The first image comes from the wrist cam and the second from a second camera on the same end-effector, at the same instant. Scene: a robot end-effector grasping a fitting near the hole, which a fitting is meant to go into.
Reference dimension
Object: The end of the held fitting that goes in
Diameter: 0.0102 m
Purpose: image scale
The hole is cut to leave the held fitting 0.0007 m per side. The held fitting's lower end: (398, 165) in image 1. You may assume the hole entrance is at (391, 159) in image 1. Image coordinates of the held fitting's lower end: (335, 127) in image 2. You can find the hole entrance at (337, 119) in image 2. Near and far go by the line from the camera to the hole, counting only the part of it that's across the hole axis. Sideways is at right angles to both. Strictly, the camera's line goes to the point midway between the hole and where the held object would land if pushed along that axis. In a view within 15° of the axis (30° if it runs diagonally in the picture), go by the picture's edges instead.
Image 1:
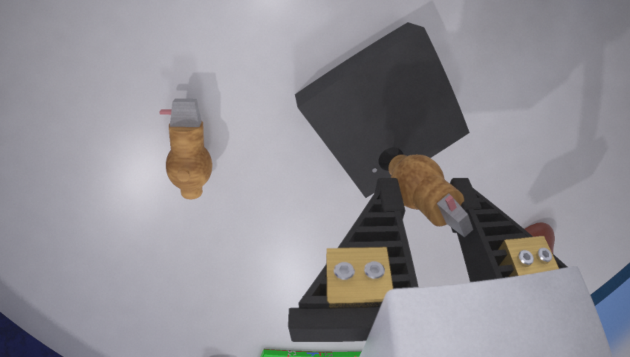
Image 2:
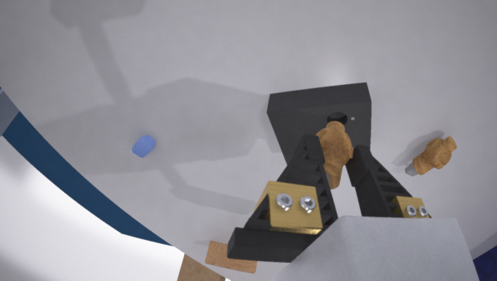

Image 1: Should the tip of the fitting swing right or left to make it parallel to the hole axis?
right
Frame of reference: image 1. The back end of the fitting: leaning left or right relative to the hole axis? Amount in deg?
right, 10.6°
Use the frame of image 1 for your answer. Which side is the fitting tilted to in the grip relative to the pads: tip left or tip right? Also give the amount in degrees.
left, 17.8°
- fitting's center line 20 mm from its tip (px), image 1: (425, 189)
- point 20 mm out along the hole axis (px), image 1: (407, 185)
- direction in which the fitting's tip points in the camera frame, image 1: [-0.31, -0.46, 0.83]
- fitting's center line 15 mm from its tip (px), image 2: (331, 149)
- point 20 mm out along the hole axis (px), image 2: (339, 148)
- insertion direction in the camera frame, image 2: [0.17, -0.76, 0.63]
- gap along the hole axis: 6.0 mm
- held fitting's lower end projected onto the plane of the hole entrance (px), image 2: (335, 119)
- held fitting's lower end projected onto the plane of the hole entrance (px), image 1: (394, 158)
